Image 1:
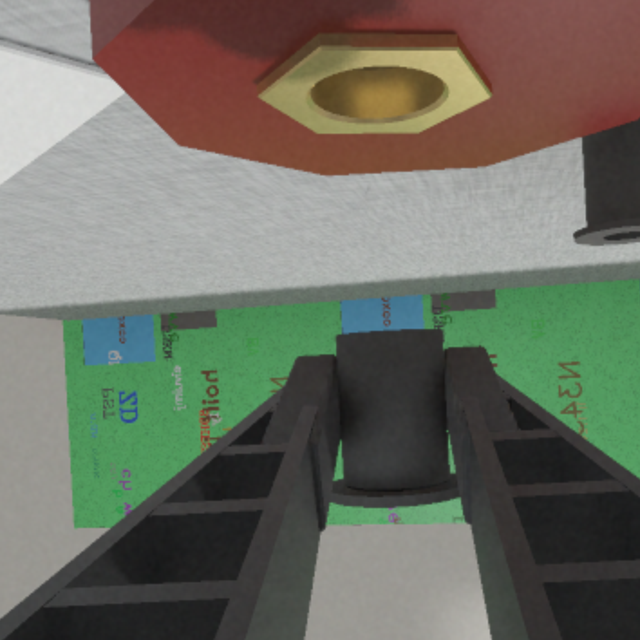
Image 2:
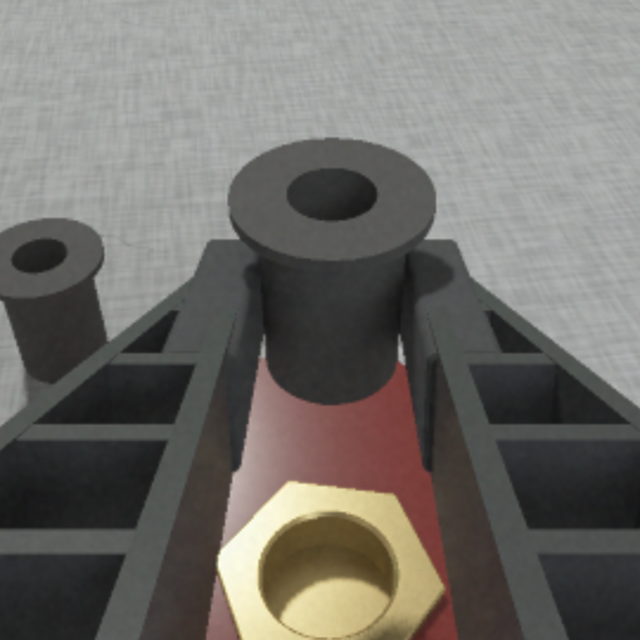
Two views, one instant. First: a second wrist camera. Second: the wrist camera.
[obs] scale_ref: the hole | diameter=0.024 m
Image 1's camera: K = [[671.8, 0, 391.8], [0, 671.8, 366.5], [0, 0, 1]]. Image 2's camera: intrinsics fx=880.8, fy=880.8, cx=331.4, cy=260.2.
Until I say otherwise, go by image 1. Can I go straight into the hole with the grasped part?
Not yet. Move the grasped part 14 mm towards the camera. Then slide it straight in.
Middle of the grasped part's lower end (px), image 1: (388, 332)
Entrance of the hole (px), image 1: (377, 98)
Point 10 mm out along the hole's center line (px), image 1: (380, 153)
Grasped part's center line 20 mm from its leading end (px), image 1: (394, 432)
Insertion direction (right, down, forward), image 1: [-0.05, -1.00, 0.00]
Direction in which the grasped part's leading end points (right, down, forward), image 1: [-0.05, -1.00, 0.00]
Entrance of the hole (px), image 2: (328, 571)
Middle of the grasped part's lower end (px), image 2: (331, 354)
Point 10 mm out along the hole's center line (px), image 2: (327, 540)
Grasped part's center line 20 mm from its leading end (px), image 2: (331, 259)
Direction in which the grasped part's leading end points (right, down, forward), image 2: [0.00, 0.77, 0.64]
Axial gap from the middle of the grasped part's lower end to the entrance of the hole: 41 mm
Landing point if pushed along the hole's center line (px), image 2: (331, 505)
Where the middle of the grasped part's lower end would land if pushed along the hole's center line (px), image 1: (377, 125)

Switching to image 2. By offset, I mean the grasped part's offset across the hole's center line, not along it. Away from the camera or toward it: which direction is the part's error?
Away from the camera.

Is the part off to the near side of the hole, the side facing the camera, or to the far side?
far
